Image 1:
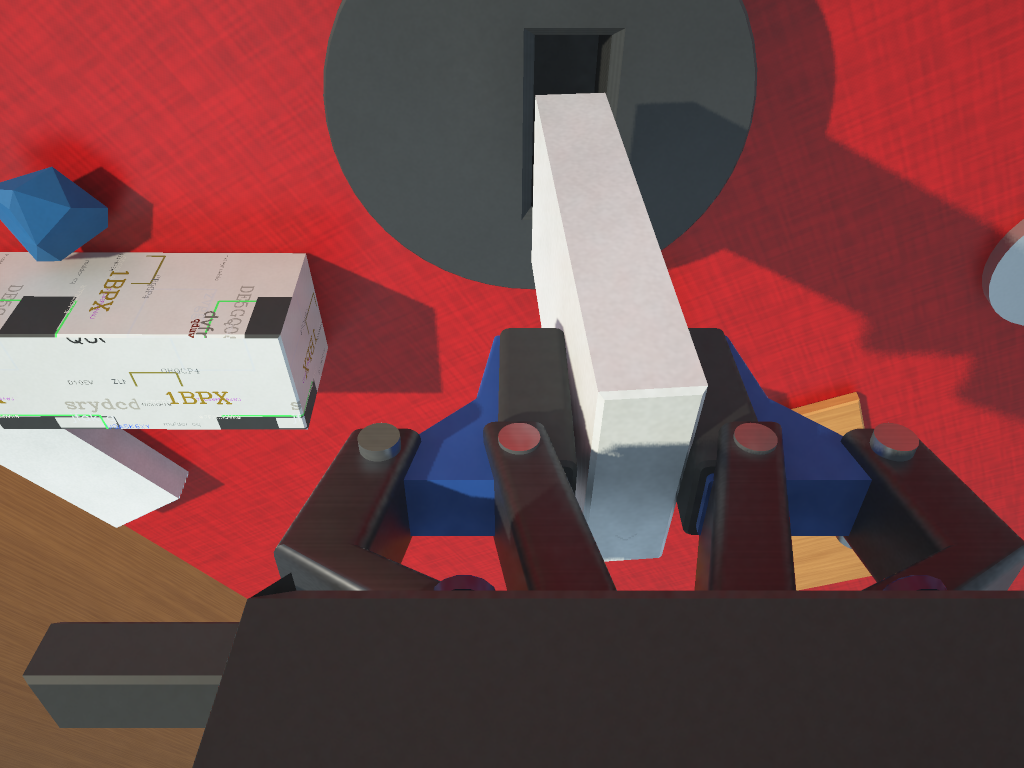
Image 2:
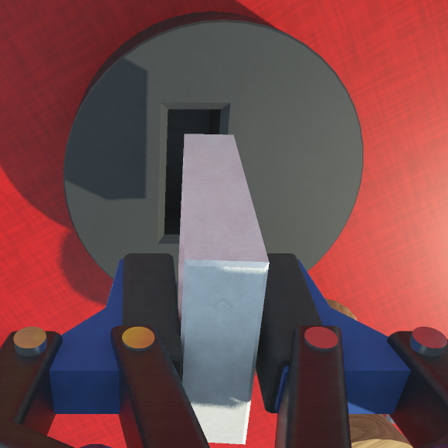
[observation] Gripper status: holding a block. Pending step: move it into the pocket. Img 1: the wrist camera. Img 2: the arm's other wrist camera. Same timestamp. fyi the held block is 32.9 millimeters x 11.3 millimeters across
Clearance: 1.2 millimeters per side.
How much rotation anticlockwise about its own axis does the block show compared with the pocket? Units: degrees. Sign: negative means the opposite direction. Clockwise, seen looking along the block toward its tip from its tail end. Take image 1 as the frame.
0
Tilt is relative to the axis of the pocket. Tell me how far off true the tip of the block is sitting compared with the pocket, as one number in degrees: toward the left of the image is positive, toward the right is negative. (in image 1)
4°
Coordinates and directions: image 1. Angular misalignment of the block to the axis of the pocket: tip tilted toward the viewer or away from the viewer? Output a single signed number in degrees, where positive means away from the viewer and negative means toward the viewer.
-1
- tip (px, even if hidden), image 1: (564, 182)
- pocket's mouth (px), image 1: (568, 133)
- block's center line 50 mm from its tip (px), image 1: (611, 388)
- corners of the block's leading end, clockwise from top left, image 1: (538, 96), (600, 94), (586, 254), (534, 256)
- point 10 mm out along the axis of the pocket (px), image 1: (571, 160)
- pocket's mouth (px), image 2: (191, 177)
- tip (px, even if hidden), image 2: (204, 201)
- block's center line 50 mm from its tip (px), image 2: (213, 306)
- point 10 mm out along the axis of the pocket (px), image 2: (195, 190)
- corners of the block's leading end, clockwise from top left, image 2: (186, 135), (230, 136), (220, 259), (181, 258)
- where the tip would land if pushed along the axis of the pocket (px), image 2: (197, 177)
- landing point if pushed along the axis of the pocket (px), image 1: (560, 133)
